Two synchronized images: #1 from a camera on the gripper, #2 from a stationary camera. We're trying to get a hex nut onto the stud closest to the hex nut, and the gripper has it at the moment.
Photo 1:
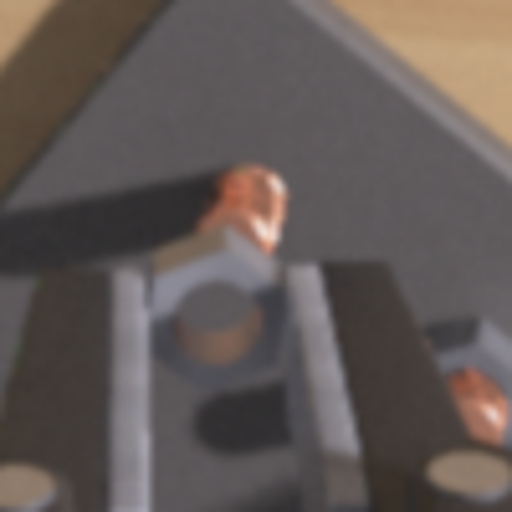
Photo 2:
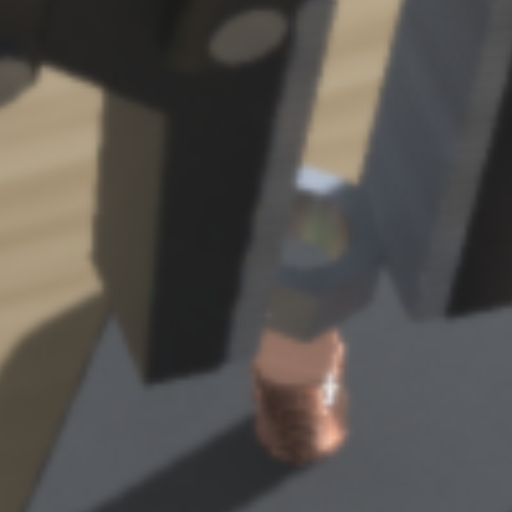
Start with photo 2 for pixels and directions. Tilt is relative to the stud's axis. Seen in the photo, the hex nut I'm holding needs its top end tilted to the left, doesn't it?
Yes
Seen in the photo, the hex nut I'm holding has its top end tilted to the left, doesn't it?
No
